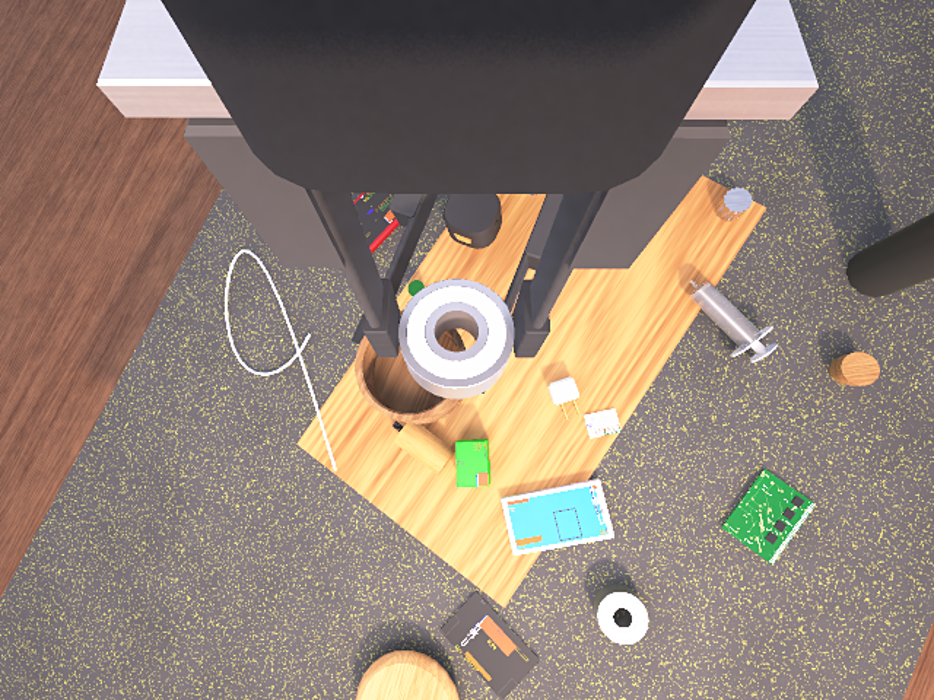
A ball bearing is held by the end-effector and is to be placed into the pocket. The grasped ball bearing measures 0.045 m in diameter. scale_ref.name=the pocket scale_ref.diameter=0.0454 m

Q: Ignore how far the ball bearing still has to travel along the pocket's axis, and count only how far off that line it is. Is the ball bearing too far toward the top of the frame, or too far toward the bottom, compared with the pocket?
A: Too far toward the top
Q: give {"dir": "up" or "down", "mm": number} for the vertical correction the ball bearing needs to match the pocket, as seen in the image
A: {"dir": "down", "mm": 3.9}
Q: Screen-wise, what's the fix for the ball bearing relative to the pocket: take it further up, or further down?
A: Take it further down on the screen.
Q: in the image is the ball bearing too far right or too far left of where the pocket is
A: too far right
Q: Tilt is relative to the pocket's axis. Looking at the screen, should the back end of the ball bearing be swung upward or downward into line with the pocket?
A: downward
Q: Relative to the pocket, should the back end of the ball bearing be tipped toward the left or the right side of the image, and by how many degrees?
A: Toward the left side, 6 degrees
